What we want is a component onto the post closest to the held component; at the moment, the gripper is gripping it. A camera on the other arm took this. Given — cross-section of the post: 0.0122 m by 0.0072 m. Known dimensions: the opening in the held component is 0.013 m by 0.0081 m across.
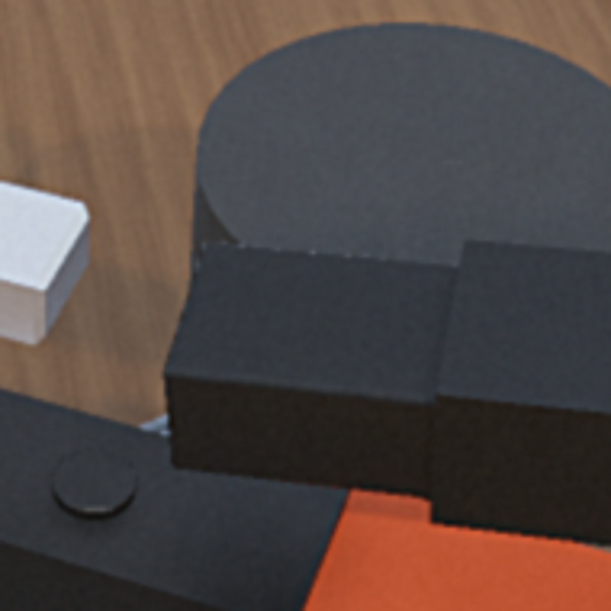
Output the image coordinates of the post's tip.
(67, 276)
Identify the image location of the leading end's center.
(188, 354)
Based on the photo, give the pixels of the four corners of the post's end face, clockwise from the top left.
(87, 217), (87, 263), (45, 335), (44, 290)
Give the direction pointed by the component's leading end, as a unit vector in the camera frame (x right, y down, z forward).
[-0.96, -0.12, 0.25]
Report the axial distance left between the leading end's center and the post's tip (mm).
12.1
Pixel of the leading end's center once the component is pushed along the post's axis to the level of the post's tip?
(67, 321)
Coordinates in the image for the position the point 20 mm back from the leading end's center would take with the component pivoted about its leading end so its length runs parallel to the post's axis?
(397, 410)
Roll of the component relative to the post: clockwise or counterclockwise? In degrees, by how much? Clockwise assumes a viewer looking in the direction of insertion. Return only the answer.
1° counterclockwise
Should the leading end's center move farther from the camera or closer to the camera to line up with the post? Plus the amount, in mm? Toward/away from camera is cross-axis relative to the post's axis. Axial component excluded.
4.0 mm closer
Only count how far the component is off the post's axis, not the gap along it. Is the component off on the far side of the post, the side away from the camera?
Yes
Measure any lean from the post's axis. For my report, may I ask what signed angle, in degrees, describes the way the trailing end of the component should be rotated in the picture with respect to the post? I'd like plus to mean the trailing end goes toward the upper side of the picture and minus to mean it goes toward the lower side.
-9°
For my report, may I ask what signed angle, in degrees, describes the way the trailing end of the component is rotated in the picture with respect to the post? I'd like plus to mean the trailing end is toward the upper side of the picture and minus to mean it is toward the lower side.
+9°
